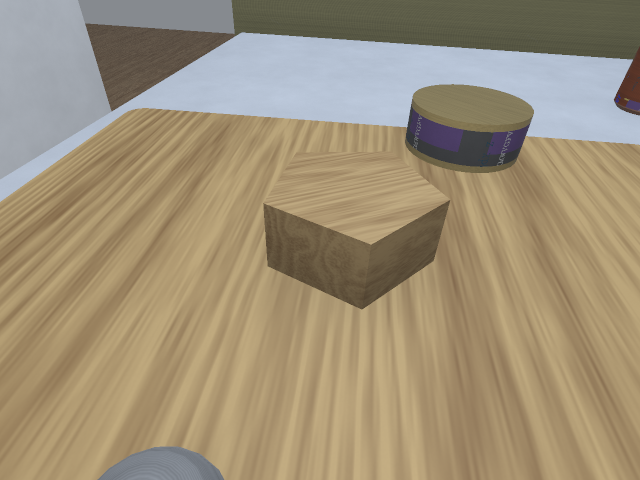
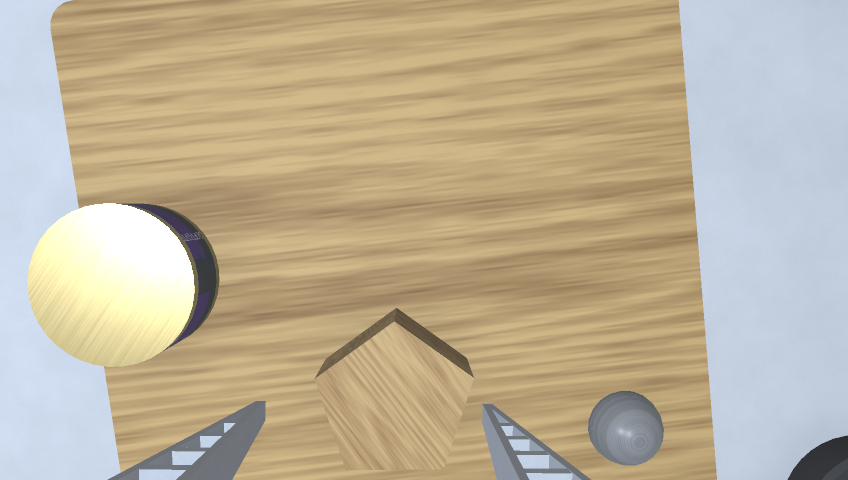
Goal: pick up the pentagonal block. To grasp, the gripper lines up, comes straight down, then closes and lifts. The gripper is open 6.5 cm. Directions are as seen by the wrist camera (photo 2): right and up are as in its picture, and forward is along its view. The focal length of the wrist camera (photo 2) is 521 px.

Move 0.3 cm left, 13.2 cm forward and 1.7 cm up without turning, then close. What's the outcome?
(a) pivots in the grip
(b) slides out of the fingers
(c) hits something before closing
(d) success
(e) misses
e

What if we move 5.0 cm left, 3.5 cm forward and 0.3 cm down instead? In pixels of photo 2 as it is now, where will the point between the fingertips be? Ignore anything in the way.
[247, 388]

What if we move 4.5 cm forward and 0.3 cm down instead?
[385, 381]
